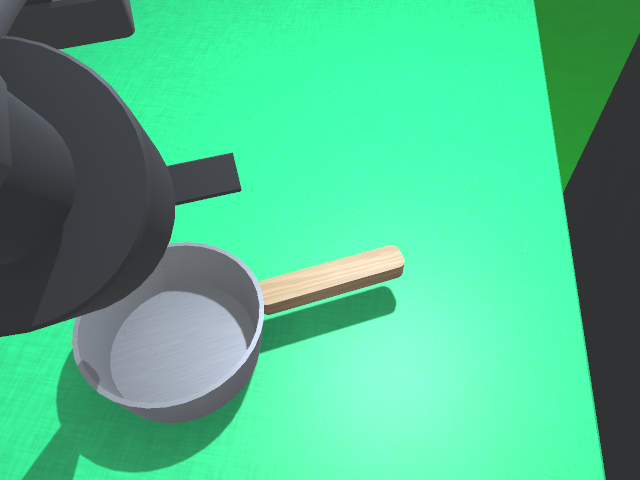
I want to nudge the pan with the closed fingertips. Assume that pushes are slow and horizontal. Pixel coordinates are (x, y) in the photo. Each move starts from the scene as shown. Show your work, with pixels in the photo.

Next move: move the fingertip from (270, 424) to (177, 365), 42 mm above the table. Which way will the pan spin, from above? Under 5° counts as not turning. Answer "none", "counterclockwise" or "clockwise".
Center of mass: (190, 333)
Looking along the push, its line passes 31 mm left of the center of mass.
Pushing on the left turns it clockwise.
Answer: clockwise

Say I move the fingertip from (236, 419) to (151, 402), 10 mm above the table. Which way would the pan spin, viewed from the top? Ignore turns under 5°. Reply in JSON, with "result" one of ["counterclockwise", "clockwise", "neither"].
Center of mass: (190, 333)
Looking along the push, its line passes 53 mm left of the center of mass.
Pushing on the left turns it clockwise.
Answer: {"result": "clockwise"}

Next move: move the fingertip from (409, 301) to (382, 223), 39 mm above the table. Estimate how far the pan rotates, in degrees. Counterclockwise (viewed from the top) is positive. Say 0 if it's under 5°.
Center of mass: (190, 333)
Looking along the push, its line passes 162 mm right of the center of mass.
Pushing on the right turns it counterclockwise.
Answer: 16

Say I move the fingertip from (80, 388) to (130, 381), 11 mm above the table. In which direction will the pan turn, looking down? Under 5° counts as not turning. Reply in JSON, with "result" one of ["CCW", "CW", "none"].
Center of mass: (190, 333)
Looking along the push, its line passes 28 mm right of the center of mass.
Pushing on the right turns it counterclockwise.
Answer: {"result": "CCW"}

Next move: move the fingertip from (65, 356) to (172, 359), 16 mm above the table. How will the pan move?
Center of mass: (190, 333)
Looking along the push, its line passes 21 mm right of the center of mass.
Pushing on the right turns it counterclockwise.
Answer: It slides, and turns counterclockwise by about 30° (seen from above).

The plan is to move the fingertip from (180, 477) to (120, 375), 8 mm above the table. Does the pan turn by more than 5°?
Center of mass: (190, 333)
Looking along the push, its line passes 56 mm left of the center of mass.
Pushing on the left turns it clockwise.
Answer: Yes.

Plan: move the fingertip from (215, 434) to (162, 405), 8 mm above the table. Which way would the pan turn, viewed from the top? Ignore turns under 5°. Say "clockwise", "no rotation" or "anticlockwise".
Center of mass: (190, 333)
Looking along the push, its line passes 52 mm left of the center of mass.
Pushing on the left turns it clockwise.
Answer: clockwise

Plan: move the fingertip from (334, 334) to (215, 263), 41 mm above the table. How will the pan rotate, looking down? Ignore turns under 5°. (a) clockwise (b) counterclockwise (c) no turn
Center of mass: (190, 333)
Looking along the push, its line passes 49 mm right of the center of mass.
Pushing on the right turns it counterclockwise.
Answer: b
